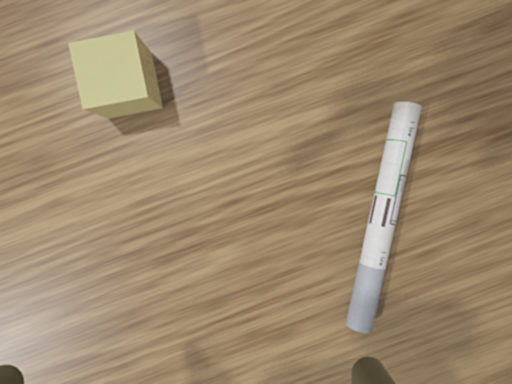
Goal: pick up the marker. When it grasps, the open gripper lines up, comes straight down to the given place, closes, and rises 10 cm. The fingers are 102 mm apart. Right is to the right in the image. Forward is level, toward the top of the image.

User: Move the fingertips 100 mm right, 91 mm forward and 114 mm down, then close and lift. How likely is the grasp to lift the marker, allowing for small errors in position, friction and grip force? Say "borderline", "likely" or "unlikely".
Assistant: likely

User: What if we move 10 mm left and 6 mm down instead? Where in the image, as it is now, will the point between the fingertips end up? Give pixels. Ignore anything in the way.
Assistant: (163, 368)

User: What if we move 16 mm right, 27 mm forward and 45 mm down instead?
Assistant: (242, 259)
